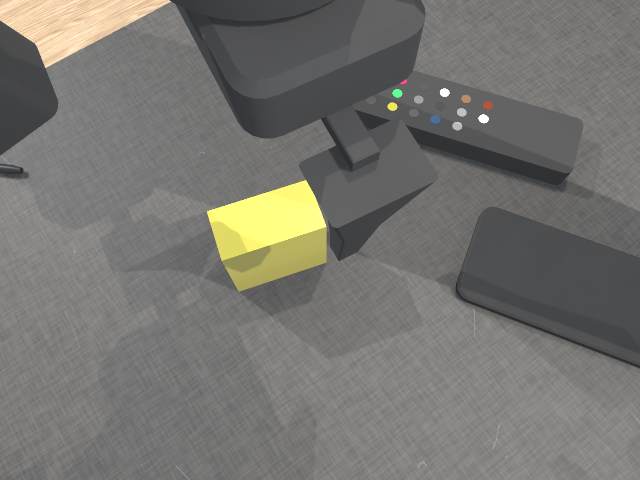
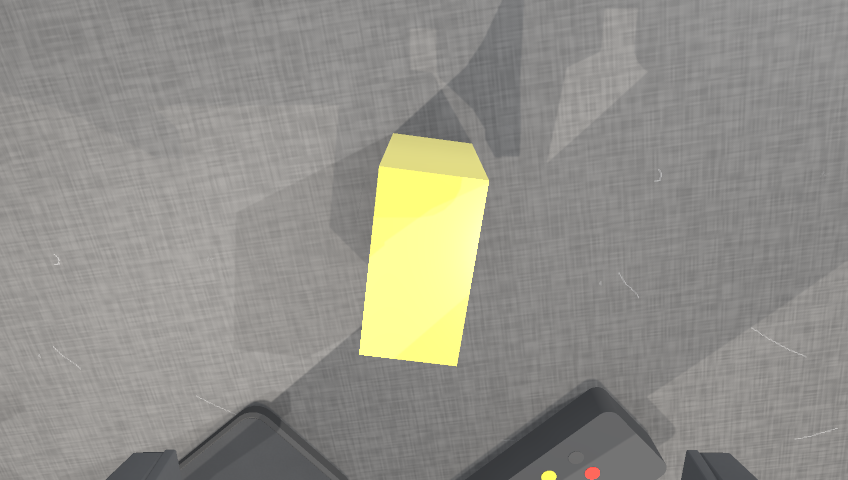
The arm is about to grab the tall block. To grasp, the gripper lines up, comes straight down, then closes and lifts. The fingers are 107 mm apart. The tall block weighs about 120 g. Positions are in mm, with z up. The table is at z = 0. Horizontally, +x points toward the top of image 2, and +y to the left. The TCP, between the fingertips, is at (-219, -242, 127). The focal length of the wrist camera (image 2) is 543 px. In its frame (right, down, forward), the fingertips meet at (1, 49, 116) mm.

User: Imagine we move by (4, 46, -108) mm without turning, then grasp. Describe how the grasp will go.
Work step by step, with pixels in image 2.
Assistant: Open fingertips: (180, 263) and (448, 262)
Their height above the table: 19 mm
Way in: a finger hits the tall block at (459, 329).
Answer: A finger hits the tall block on the way in.
